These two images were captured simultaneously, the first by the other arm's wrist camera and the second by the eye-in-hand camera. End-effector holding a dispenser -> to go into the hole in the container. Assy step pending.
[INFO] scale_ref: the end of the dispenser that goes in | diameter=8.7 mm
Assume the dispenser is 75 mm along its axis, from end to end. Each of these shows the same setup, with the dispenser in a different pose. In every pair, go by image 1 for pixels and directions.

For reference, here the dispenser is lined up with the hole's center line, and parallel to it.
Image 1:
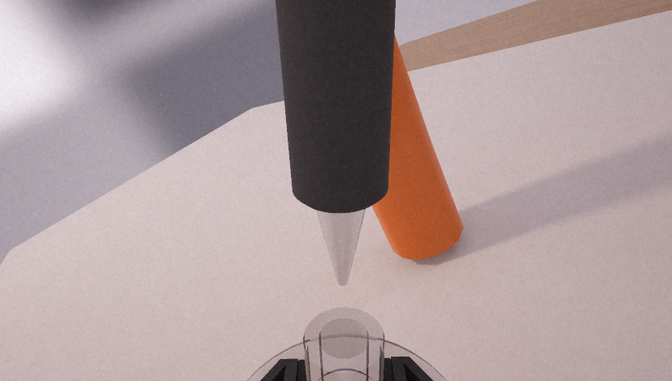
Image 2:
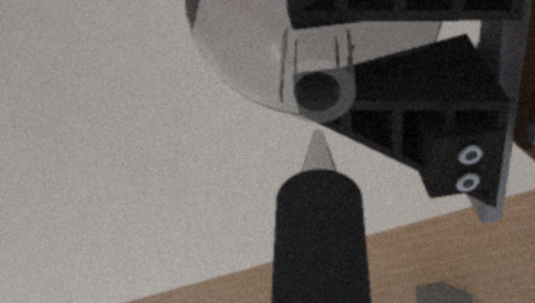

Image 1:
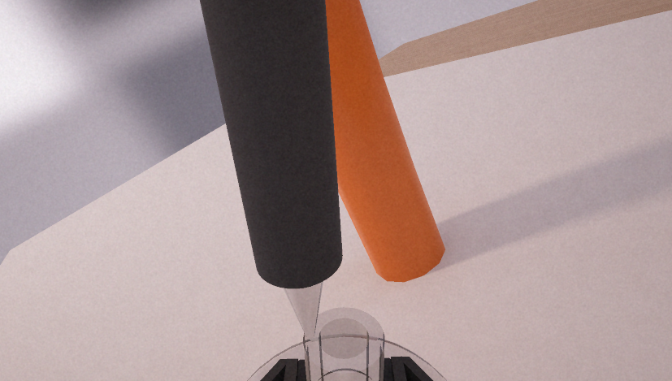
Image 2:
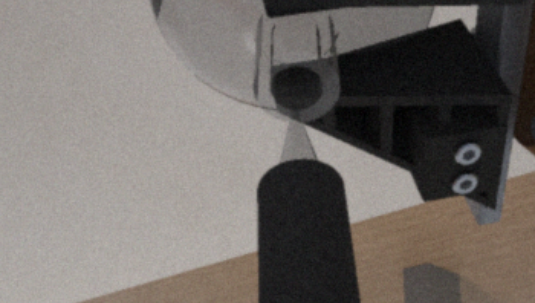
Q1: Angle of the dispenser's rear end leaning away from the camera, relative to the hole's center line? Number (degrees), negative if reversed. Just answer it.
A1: -1.8
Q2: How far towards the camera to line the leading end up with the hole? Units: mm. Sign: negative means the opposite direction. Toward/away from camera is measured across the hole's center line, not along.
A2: +1.0
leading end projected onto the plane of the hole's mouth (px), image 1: (310, 335)
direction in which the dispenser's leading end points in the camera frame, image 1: [0.06, 0.87, 0.49]

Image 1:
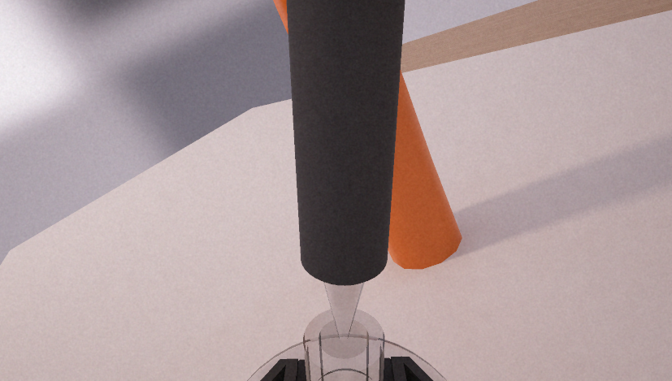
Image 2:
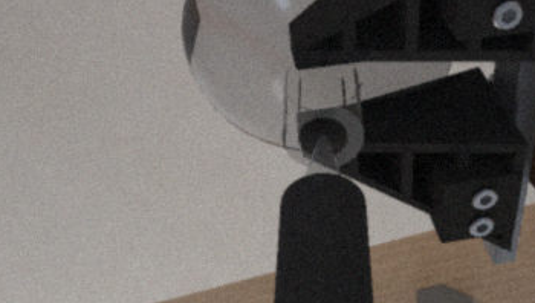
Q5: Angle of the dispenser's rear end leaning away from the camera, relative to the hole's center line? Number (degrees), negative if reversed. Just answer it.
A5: +0.7
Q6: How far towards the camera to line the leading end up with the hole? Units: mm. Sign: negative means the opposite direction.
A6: 0.0
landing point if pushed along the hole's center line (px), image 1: (343, 337)
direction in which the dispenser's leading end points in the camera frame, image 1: [0.00, 0.89, 0.45]

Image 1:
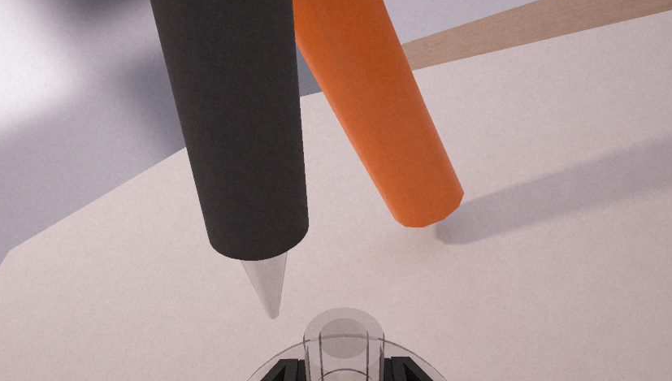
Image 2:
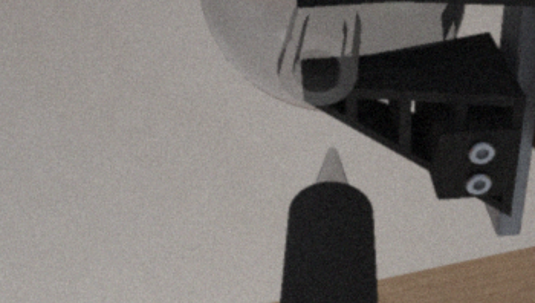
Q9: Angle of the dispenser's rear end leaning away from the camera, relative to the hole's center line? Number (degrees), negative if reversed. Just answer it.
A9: -3.7
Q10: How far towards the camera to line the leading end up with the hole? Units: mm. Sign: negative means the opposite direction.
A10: -1.8
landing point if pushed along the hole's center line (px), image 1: (278, 353)
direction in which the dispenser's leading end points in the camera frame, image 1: [0.02, 0.86, 0.52]

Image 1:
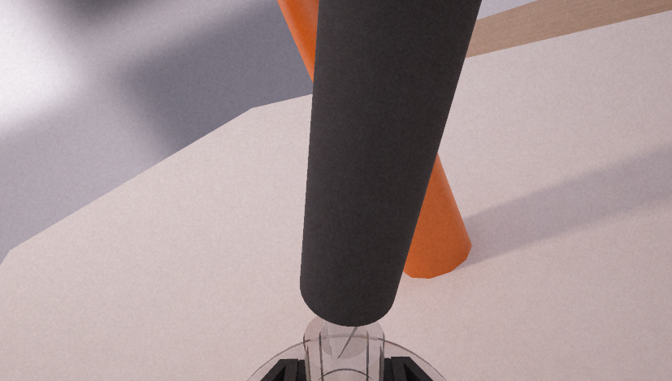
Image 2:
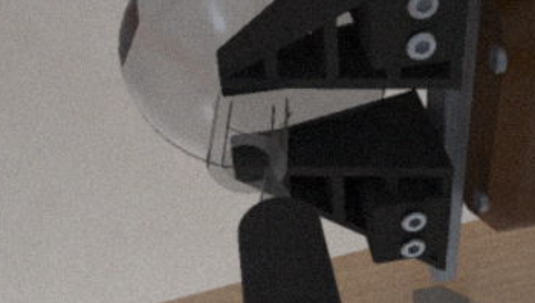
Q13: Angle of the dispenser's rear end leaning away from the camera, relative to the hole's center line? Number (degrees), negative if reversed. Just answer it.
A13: -8.3
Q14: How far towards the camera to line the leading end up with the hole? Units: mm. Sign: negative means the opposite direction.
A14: -4.2
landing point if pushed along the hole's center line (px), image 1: (335, 357)
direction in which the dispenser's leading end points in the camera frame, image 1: [-0.10, 0.81, 0.58]

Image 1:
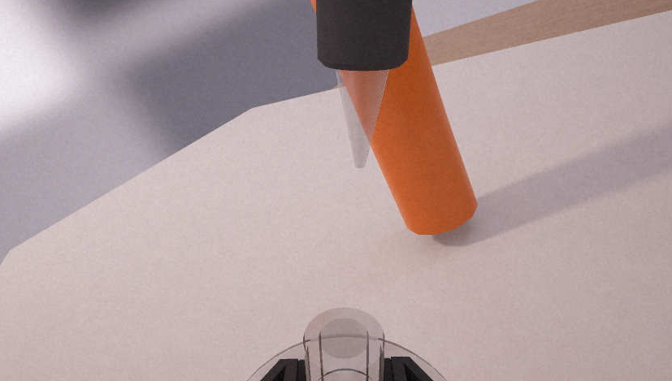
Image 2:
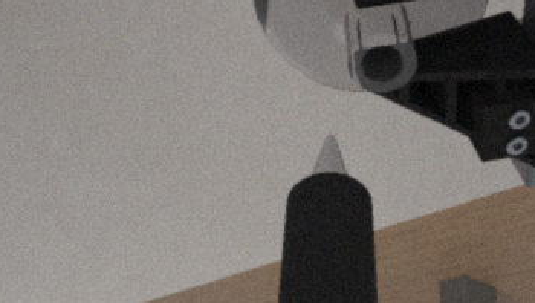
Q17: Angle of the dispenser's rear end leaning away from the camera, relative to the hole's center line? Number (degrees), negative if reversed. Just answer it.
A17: +1.9
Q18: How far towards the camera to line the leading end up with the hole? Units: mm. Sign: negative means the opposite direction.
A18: +11.8
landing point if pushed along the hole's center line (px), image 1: (359, 292)
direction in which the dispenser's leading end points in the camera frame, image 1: [0.01, 0.90, 0.43]
